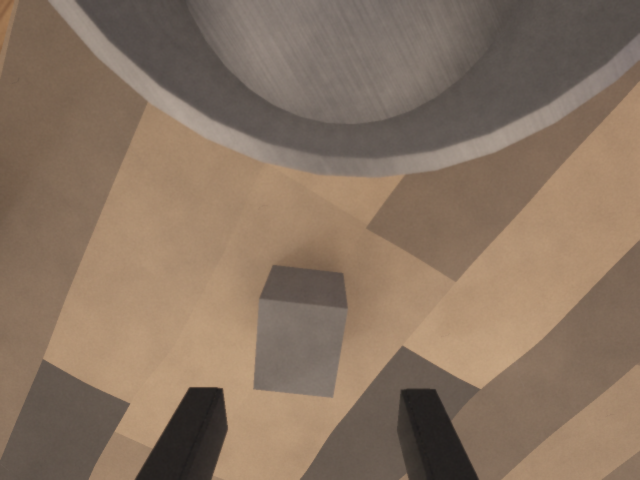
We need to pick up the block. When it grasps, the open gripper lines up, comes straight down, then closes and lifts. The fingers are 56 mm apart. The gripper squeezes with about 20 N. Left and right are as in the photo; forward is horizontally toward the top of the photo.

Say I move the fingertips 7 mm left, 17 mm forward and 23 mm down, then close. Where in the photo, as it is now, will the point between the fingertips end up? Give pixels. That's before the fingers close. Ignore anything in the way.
[295, 323]

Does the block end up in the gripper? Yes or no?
Yes
